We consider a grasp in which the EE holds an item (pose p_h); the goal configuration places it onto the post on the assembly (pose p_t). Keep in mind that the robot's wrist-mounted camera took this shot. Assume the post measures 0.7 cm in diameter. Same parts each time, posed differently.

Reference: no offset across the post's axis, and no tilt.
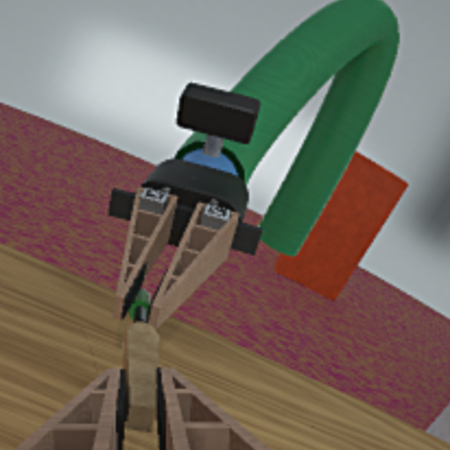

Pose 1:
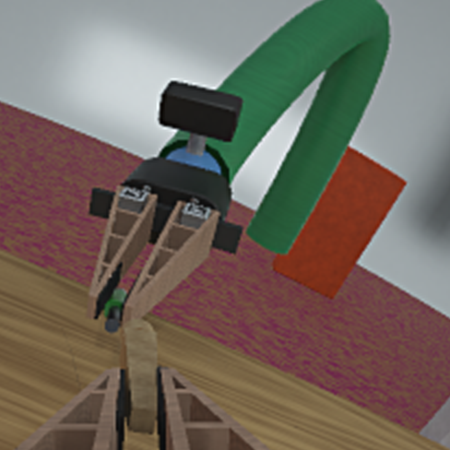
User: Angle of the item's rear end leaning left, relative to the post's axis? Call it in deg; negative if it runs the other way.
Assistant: -1

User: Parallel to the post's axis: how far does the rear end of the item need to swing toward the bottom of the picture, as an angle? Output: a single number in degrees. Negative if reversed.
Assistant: -1

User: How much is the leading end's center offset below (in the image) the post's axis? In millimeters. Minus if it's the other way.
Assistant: -1
